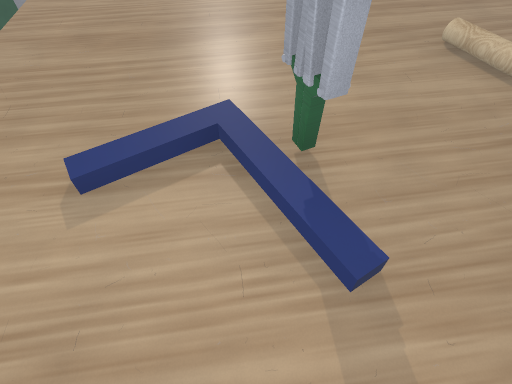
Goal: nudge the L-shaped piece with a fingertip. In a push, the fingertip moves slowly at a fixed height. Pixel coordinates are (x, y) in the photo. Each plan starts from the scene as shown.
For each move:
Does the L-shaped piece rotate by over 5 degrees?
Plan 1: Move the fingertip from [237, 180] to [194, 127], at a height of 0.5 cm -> No.
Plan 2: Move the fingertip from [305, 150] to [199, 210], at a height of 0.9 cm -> Yes.
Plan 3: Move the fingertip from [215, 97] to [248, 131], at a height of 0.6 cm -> Yes.
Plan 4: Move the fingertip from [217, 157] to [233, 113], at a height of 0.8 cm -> Yes.
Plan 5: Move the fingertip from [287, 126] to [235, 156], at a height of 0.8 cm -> No.
